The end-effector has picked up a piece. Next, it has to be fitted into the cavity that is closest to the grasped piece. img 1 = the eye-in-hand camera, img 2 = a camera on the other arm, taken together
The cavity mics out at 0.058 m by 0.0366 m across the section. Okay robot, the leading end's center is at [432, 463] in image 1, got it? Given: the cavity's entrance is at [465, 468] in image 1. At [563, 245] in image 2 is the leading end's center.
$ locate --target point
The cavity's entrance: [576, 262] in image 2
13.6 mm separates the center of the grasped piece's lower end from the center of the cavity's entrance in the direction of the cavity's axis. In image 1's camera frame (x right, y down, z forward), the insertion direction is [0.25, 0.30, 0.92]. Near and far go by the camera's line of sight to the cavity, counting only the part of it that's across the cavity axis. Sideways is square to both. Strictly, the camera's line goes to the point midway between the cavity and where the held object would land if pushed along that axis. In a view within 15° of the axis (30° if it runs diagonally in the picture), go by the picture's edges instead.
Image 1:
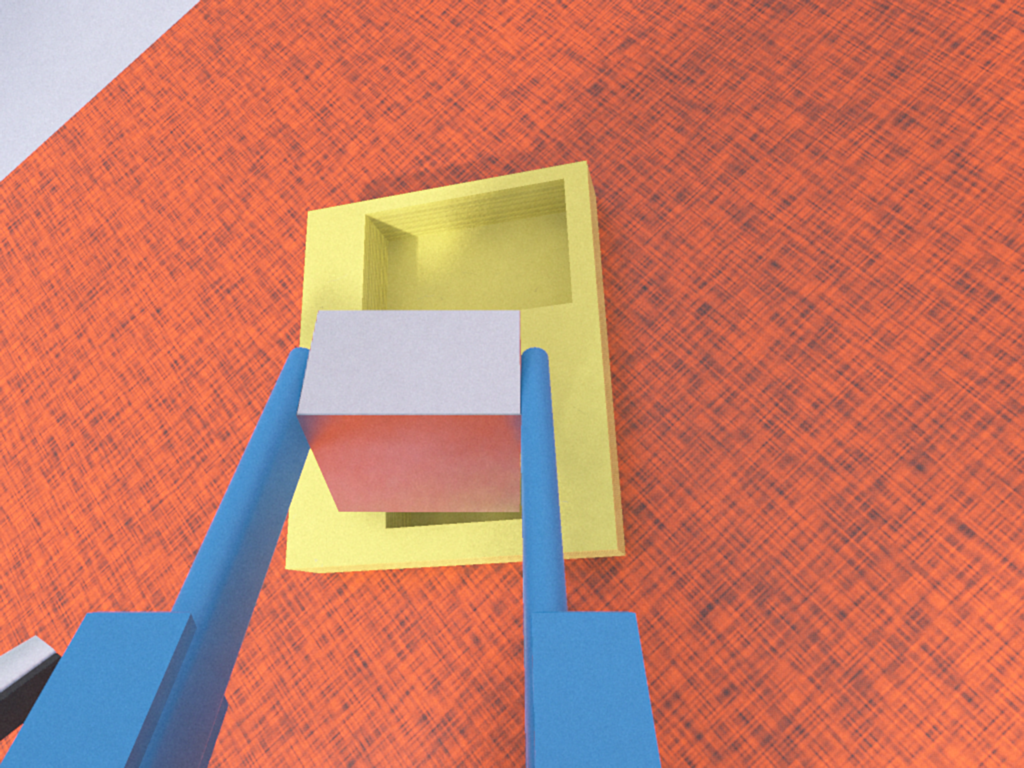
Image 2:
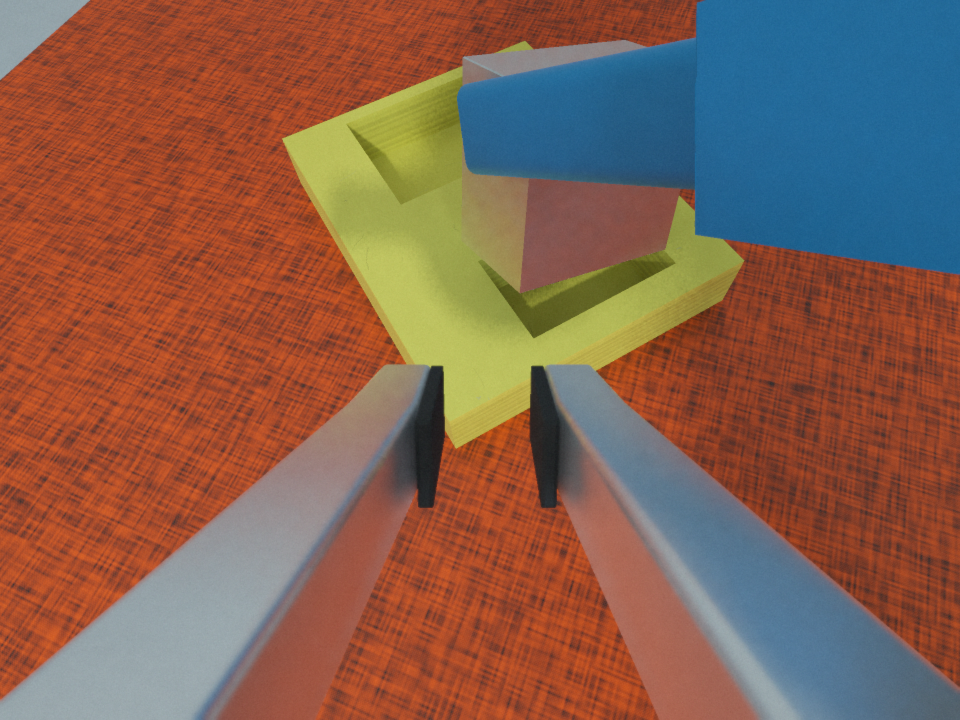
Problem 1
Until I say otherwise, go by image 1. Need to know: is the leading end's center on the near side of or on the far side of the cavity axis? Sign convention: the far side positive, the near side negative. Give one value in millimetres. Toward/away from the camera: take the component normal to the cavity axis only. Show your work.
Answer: Image 1: leading end at [432, 463], cavity at [465, 468]
Image 2: leading end at [563, 245], cavity at [576, 262]
Let g be the gap along the axis, d the offset away from image 1's camera, and s the offset downward in image 1
s ≈ 3.9 mm
In image 1 it looks 10.0 mm out along the axis: 0.36 g + 0.93 d - 0.02 s = 10.0
In image 2 it looks 4.6 mm out along the axis: 0.61 g - 0.11 d - 0.79 s = 4.6
Solving: g = 13.6 mm, d = 5.6 mm
Answer: 5.6
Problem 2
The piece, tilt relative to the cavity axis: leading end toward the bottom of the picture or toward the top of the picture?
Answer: Down
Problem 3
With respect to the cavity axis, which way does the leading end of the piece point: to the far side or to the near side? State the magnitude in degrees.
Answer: 3 degrees to the far side
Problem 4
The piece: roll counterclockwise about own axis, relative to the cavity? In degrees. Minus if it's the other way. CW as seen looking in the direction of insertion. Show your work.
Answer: Across its leading end, its midline runs from [346, 463] to [519, 463]
Matched to the cavity, that would run from [346, 463] to [519, 463]
So it's rolled about 0°
Answer: 0
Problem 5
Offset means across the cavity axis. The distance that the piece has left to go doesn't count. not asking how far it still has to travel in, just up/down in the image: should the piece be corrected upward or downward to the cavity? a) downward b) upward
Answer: b
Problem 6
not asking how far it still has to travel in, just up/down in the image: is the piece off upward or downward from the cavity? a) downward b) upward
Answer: a
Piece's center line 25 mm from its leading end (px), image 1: [425, 421]
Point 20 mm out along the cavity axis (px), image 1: [445, 456]
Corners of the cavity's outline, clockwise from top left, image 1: [387, 425], [545, 408], [551, 517], [385, 528]
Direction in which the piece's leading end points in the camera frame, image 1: [0.00, 0.59, 0.81]
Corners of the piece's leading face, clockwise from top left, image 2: [461, 241], [597, 207], [665, 250], [519, 294]
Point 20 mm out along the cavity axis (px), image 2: [582, 223]
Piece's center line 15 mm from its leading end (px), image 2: [568, 202]
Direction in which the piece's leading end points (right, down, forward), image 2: [-0.03, 0.77, 0.63]
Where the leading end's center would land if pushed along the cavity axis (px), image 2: [560, 270]
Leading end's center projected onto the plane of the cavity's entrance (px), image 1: [446, 471]
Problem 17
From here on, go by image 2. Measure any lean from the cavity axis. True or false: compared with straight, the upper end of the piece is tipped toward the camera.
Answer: False
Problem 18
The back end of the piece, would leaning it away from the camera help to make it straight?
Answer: No
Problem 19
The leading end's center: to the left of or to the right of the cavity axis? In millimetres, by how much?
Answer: 5.0 mm left
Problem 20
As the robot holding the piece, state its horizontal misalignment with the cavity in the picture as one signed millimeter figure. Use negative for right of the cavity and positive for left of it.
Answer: +5.0 mm
